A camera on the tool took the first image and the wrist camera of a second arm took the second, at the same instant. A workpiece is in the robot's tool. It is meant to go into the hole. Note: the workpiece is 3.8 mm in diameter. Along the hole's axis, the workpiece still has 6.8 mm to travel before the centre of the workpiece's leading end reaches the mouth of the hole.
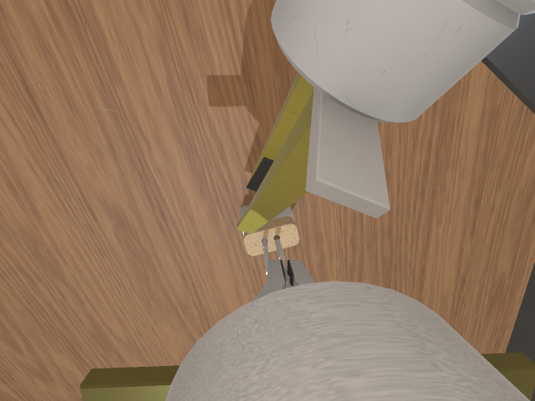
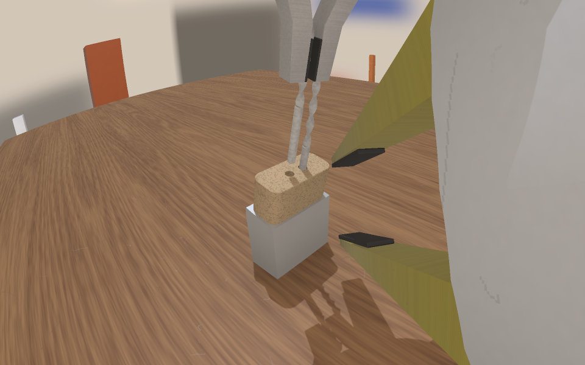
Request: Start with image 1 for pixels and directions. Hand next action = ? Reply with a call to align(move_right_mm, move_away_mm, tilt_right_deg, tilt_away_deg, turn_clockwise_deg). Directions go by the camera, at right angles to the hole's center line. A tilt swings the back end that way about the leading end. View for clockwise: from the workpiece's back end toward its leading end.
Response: align(0.0, -0.1, 0, 0, 0)
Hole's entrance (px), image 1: (276, 237)
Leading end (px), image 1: (277, 241)
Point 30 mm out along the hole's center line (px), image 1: (281, 255)
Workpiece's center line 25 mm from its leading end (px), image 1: (281, 256)
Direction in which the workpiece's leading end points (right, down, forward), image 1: [-0.06, -0.22, 0.97]
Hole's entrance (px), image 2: (289, 173)
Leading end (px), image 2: (291, 161)
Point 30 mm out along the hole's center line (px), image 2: (297, 117)
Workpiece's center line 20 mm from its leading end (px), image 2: (296, 123)
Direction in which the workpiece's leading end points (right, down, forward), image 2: [-0.12, 0.79, 0.60]
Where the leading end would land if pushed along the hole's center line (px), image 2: (289, 173)
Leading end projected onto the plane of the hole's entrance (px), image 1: (276, 238)
